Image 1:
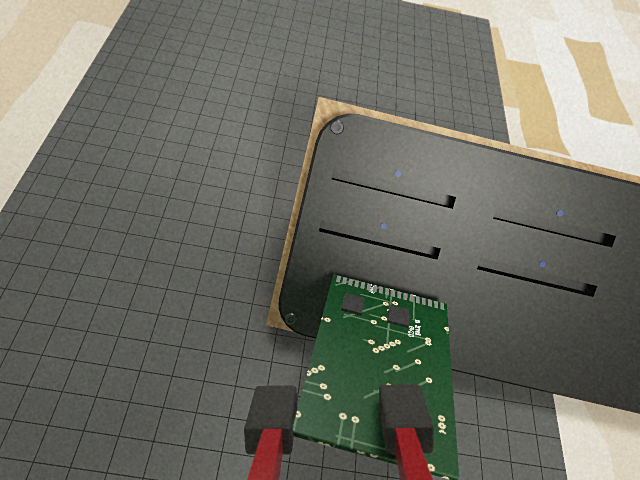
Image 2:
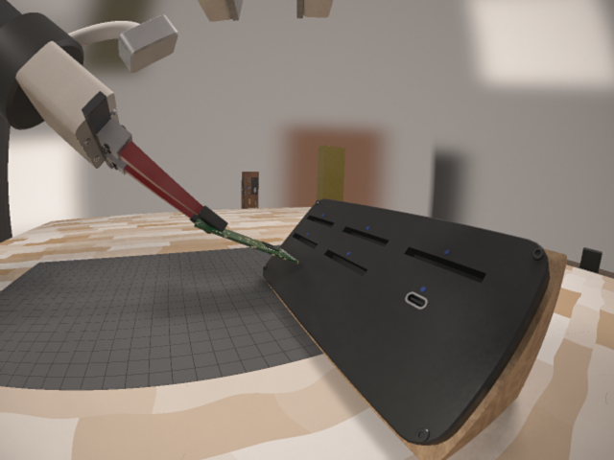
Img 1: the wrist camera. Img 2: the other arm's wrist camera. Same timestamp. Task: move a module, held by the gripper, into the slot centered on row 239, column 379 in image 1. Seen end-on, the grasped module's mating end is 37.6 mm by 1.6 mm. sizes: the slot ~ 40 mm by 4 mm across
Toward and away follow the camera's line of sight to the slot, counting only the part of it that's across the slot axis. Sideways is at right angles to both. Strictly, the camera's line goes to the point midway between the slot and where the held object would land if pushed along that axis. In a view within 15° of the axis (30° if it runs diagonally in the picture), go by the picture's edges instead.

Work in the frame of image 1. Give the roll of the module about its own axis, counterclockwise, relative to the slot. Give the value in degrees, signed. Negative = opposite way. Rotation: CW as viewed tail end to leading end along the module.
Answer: 1
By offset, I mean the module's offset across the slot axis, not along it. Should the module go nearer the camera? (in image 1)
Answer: Yes
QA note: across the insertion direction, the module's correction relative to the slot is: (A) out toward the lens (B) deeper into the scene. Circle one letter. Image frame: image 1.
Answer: A
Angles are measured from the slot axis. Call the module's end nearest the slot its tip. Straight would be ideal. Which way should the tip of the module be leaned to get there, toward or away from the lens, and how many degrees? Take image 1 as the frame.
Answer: Away from the lens, 13°
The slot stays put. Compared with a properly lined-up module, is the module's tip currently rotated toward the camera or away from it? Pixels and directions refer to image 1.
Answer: The tip is rotated 13° toward the camera.
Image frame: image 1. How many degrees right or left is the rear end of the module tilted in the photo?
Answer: 14° left.
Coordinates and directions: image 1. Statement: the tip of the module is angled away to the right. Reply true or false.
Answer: true
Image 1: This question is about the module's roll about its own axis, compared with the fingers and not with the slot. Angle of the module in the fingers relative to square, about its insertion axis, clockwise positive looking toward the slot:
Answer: +13°
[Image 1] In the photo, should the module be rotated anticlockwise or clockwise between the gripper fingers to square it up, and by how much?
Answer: It should be rotated 13° anticlockwise between the fingers.
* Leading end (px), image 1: [389, 290]
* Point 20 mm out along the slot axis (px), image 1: [386, 255]
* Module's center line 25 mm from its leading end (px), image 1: [384, 340]
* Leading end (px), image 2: [289, 255]
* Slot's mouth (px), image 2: [303, 240]
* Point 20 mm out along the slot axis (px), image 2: [283, 222]
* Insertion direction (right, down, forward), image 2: [0.69, 0.60, 0.42]
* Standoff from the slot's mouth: 4 mm
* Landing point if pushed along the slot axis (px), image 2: [293, 259]
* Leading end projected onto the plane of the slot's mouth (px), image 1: [387, 286]
